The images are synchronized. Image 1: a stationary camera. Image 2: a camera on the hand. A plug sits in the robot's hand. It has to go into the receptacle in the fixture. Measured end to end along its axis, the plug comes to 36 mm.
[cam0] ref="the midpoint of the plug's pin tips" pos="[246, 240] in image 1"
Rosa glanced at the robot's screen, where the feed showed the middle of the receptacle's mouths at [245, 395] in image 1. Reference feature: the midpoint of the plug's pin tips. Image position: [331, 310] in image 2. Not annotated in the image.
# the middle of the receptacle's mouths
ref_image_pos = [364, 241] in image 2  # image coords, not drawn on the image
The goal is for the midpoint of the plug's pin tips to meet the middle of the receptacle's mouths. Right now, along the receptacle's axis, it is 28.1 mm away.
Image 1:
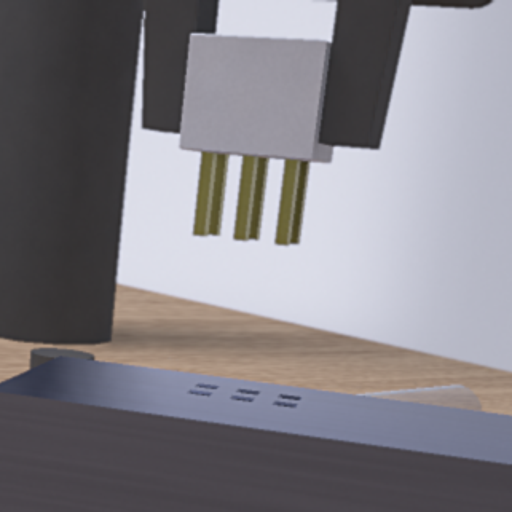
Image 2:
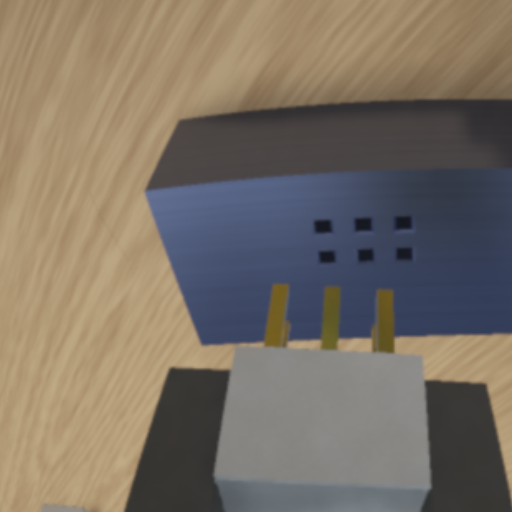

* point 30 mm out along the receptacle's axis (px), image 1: [264, 233]
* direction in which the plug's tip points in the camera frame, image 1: [-0.09, 0.96, 0.26]
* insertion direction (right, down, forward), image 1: [-0.09, 0.96, 0.26]
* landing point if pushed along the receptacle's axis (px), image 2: [338, 206]
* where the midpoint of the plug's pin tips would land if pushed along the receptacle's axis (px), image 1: [229, 384]
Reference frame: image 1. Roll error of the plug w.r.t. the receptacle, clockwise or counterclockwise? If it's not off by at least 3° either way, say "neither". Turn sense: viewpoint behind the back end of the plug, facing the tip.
clockwise
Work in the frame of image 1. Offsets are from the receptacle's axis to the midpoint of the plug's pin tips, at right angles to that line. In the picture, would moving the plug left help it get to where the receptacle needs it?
No
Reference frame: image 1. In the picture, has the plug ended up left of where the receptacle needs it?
Yes
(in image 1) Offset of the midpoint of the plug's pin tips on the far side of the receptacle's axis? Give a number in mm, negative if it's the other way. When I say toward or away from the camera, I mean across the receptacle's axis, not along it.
+9.6
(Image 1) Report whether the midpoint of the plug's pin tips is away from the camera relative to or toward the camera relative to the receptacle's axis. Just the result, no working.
away
